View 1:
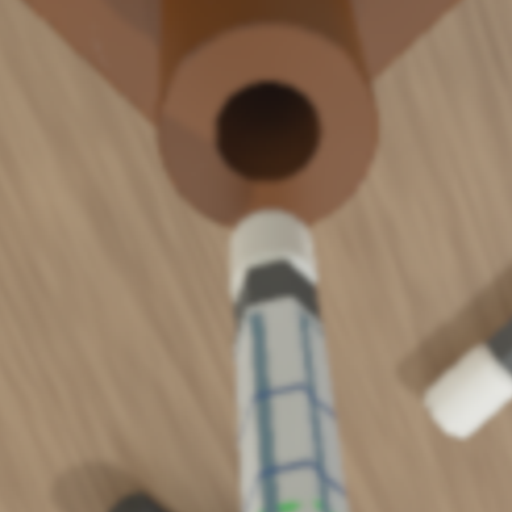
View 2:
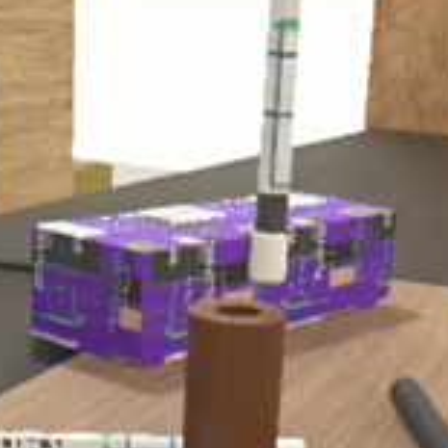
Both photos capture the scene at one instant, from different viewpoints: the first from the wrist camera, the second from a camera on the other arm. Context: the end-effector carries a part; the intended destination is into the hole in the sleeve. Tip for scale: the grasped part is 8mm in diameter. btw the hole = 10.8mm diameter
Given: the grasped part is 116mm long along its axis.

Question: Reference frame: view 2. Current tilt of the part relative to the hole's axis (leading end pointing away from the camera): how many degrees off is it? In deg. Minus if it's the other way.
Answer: 0
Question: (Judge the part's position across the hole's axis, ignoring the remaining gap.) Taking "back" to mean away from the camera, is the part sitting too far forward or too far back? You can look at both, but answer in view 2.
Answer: too far back
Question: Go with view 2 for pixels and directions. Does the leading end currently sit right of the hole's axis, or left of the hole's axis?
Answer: Right
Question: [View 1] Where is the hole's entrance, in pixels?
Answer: (267, 132)
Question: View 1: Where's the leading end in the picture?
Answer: (270, 245)
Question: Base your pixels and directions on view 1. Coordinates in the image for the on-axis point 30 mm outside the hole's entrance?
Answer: (280, 253)
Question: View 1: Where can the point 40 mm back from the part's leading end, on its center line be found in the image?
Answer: (288, 441)
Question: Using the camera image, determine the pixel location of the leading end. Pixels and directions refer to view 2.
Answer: (267, 281)
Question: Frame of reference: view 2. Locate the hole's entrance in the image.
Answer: (237, 310)
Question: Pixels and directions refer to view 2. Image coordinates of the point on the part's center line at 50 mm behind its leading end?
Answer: (281, 55)
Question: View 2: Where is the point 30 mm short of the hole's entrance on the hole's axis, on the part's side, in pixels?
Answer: (245, 176)
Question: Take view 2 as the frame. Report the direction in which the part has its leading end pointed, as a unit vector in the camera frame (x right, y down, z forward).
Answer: [-0.07, 0.95, 0.30]
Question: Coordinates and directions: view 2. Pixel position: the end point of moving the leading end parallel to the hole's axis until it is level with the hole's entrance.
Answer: (265, 304)
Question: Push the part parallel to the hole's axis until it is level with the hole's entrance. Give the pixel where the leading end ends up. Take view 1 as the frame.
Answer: (268, 224)
